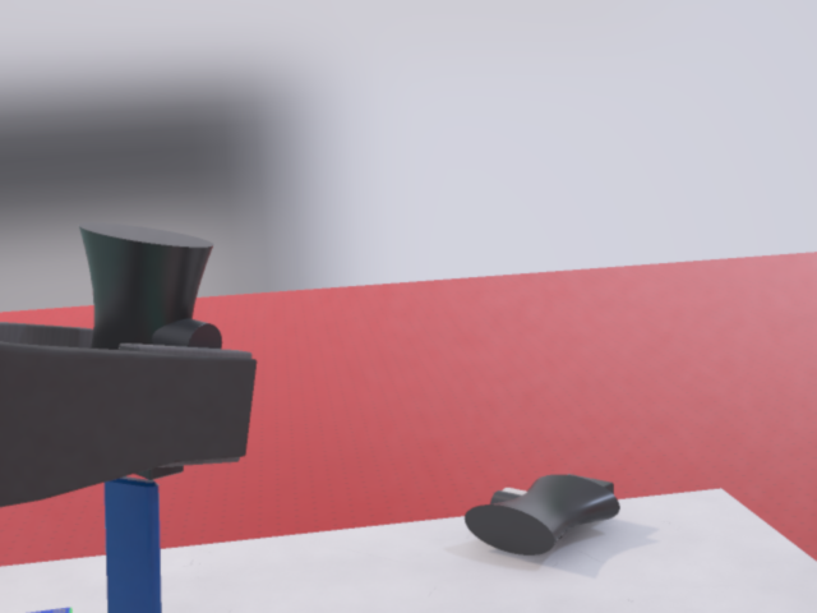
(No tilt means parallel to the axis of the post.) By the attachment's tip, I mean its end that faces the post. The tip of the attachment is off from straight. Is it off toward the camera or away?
away
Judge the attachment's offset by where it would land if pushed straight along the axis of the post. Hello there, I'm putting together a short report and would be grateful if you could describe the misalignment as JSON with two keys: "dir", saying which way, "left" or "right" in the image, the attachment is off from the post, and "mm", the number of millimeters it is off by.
{"dir": "right", "mm": 1.6}
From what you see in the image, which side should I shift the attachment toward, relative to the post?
The left
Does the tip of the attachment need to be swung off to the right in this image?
Yes.
